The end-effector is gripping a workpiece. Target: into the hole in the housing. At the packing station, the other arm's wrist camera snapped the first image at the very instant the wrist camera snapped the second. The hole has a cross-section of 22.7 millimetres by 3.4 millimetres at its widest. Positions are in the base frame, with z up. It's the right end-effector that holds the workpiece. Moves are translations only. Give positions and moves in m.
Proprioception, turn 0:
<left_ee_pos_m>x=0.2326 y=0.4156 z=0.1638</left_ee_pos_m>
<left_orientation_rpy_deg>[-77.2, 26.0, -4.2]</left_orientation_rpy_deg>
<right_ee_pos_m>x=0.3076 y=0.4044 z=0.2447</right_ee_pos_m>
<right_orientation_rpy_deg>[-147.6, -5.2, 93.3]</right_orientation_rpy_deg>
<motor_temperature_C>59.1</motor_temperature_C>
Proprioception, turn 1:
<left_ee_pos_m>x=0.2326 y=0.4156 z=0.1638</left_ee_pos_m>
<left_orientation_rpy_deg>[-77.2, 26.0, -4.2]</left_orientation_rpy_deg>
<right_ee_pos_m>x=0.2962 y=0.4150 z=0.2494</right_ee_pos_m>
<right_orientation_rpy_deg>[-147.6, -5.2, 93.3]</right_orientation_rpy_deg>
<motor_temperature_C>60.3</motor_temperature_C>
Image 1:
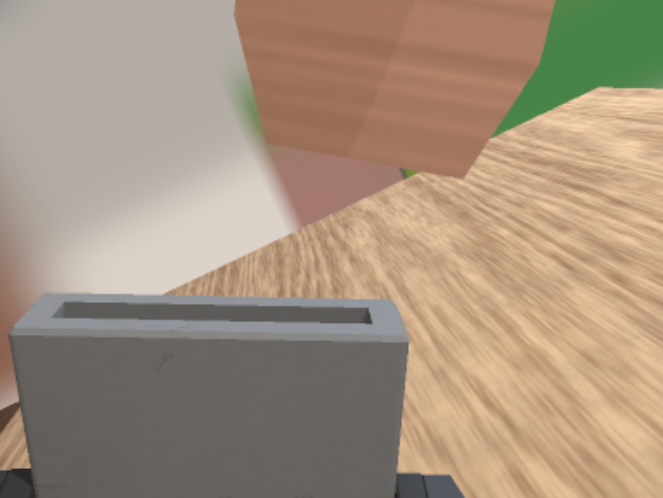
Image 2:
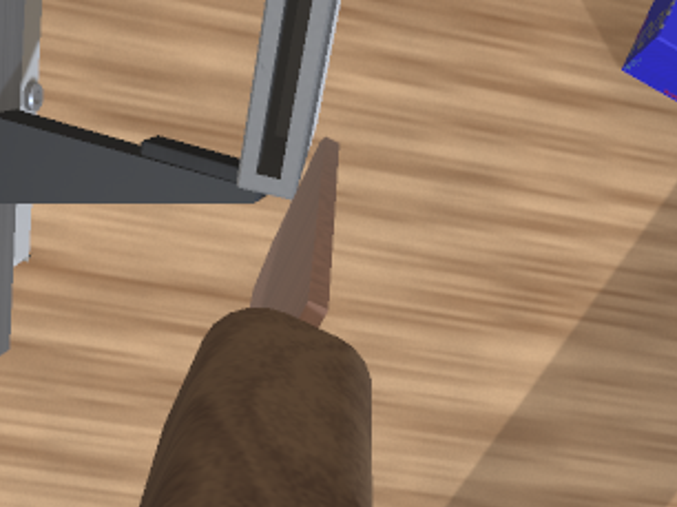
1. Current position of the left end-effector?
x=0.2326 y=0.4156 z=0.1638
